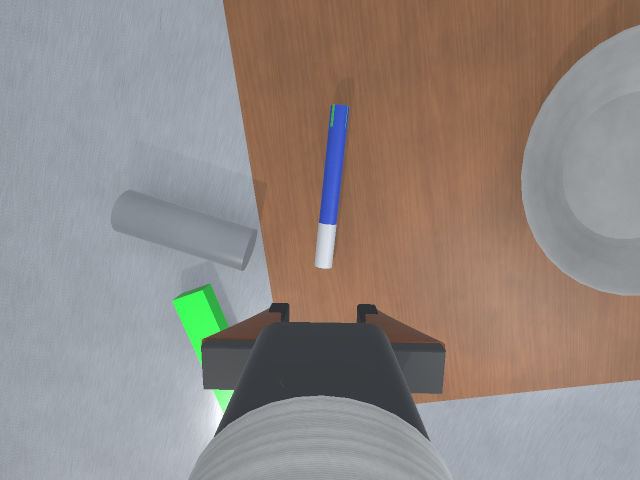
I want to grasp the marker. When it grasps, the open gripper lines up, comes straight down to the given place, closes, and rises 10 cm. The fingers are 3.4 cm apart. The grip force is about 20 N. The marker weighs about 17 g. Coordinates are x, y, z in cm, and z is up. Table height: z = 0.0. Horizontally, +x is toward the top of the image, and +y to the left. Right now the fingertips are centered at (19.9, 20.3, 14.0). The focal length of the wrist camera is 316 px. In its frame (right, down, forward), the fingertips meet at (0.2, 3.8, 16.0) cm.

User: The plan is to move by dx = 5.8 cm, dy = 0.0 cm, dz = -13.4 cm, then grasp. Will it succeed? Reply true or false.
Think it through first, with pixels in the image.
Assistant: Open fingertips: (305, 192) and (343, 192)
Their height above the table: 0.6 cm
Way in: clear.
The fingers overlap it by 1.0 cm from their tips.
Width at the pads: 1.6 cm
Once gripped, the pads press on it head-on.
Weight: about 17 g
Center of mass: (331, 190), 0.2 cm horizontally from the middle of where it's gripped
The pads can hold that.
Answer: true

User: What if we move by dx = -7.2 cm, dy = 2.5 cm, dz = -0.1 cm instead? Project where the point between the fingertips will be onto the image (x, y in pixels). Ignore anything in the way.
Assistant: (276, 435)

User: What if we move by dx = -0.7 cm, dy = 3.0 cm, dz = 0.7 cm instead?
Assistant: (261, 332)
